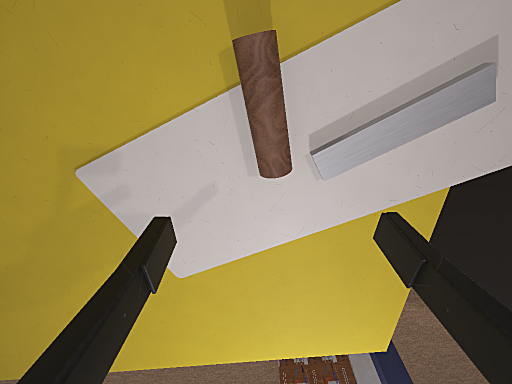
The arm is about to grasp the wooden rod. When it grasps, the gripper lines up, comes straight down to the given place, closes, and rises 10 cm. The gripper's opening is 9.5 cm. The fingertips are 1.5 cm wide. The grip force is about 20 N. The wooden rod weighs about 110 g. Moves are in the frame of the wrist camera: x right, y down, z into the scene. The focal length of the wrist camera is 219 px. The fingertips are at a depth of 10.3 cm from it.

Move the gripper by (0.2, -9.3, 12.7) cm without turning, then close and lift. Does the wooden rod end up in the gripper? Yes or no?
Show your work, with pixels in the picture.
Open fingertips: (221, 119) and (311, 118)
Their height above the table: 3.4 cm
Way in: clear.
The fingers overlap it by 0.8 cm from their tips.
They meet a corner or a slope.
That's too steep for friction to hold.
Answer: No
